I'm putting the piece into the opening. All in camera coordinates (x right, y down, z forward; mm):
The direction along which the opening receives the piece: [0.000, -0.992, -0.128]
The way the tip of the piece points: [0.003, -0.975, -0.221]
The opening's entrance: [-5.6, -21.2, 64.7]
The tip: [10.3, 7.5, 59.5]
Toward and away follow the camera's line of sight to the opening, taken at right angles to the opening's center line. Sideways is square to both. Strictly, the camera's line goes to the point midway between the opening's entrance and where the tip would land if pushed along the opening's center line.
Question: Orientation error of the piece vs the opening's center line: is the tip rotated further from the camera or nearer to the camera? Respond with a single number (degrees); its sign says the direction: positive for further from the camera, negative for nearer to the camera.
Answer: -5

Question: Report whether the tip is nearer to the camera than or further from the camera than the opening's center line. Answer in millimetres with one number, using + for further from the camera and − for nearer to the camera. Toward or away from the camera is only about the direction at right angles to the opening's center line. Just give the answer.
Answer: -8.2

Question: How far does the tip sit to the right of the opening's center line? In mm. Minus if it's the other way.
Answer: 16.3
